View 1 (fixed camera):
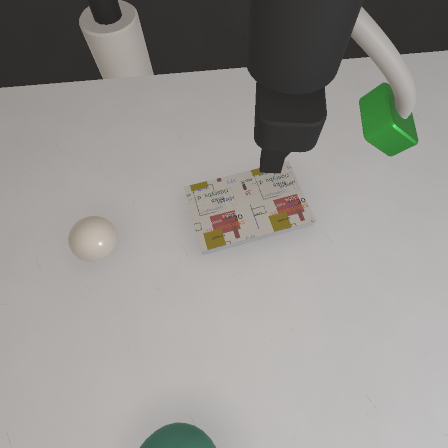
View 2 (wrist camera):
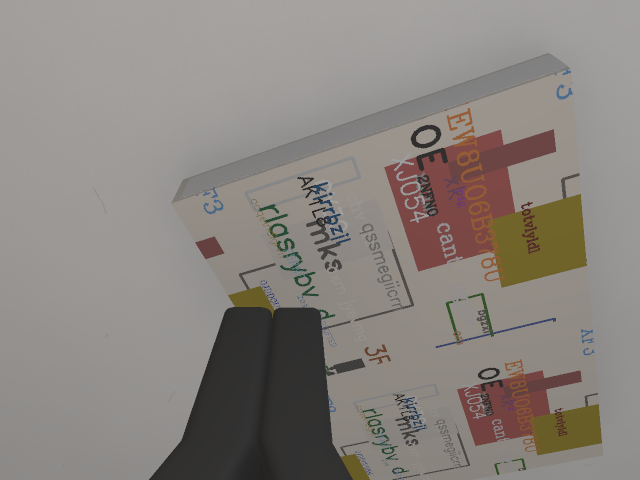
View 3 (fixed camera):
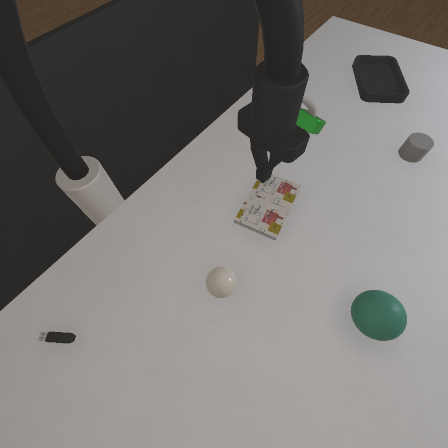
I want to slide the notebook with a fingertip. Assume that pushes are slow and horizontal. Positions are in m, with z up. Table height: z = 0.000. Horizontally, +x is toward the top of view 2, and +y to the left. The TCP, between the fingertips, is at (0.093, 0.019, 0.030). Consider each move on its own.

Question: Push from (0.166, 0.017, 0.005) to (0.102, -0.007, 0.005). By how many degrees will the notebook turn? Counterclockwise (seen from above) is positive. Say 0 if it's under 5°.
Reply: 0

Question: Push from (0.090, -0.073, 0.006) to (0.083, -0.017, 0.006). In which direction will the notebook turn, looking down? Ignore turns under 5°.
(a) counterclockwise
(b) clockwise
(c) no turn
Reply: a

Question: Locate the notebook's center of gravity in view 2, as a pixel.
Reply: (425, 338)

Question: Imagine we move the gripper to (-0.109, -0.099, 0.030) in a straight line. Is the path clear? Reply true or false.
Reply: true

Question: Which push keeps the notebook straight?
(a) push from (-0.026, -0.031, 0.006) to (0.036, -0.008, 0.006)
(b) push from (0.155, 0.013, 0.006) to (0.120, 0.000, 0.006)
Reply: (b)

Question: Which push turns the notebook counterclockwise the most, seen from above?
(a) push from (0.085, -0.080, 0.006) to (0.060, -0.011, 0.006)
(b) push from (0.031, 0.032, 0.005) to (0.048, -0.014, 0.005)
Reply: (b)

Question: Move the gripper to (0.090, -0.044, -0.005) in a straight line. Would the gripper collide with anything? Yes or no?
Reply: Yes

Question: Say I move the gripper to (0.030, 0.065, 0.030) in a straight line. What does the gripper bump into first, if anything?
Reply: Nothing

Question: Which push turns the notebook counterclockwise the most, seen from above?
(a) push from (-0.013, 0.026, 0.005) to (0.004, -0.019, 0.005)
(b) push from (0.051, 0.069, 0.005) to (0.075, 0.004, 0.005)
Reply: (a)

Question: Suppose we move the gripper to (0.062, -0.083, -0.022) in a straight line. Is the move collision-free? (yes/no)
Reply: no

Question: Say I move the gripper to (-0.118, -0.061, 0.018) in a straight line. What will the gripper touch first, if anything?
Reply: The dome
